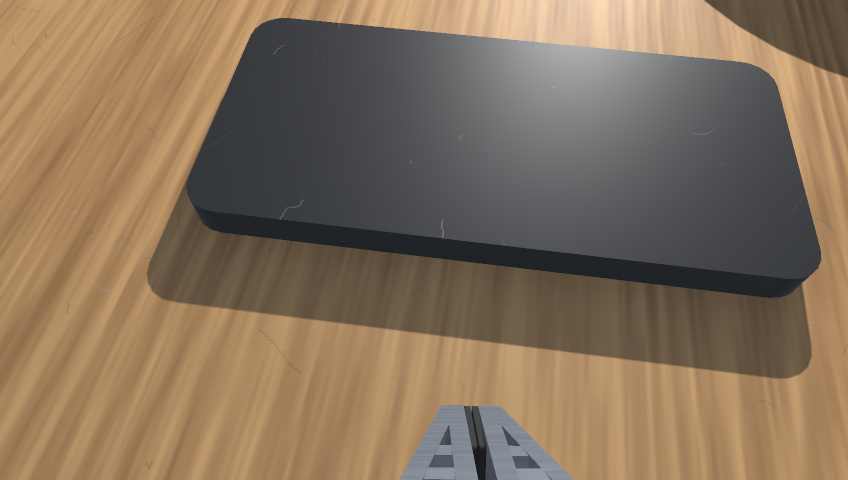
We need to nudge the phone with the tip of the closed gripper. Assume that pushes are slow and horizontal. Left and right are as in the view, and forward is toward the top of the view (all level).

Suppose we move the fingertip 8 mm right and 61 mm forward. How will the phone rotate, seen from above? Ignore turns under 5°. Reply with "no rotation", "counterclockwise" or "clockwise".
no rotation

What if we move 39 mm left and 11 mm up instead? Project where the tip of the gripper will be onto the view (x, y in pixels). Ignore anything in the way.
[252, 419]

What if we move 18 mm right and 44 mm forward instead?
[542, 247]

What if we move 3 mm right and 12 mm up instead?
[491, 419]

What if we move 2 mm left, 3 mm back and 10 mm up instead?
[463, 439]
